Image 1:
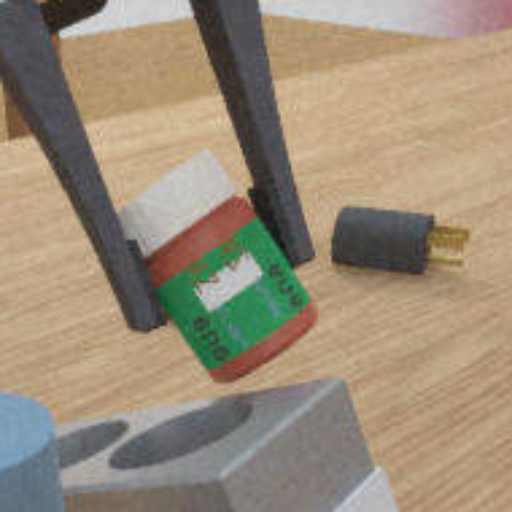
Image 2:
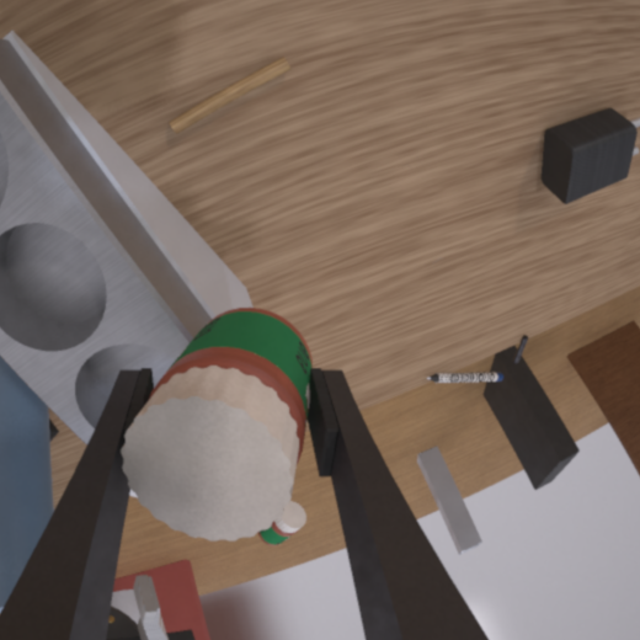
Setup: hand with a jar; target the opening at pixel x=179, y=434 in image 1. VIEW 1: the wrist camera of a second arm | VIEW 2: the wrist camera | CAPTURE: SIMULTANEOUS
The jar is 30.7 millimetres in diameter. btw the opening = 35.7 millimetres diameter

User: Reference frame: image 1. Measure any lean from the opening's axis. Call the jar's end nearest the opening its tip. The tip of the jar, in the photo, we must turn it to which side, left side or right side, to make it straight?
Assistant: left

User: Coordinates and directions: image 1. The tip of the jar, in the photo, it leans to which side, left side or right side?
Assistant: right

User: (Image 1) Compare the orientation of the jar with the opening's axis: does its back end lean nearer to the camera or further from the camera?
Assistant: Further

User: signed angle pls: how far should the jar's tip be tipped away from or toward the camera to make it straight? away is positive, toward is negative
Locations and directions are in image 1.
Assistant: +5°

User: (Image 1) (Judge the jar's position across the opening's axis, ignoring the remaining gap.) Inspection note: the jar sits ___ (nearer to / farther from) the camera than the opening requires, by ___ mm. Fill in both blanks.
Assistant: Farther from, 23.5 mm

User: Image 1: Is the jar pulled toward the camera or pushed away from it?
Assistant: pushed

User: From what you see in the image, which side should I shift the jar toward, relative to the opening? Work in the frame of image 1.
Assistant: The left

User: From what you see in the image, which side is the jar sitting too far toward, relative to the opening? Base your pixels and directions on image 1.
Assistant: The right
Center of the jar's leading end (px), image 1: [269, 352]
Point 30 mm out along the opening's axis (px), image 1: [131, 311]
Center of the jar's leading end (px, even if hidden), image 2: [252, 364]
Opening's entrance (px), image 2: [135, 399]
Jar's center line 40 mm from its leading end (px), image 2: [215, 450]
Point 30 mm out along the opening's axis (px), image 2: [116, 475]
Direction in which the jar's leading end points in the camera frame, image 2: [0.13, -0.37, 0.92]
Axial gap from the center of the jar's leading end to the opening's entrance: 0.0053 m
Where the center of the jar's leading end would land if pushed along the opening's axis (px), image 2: [251, 353]
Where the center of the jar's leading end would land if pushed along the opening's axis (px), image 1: [276, 372]
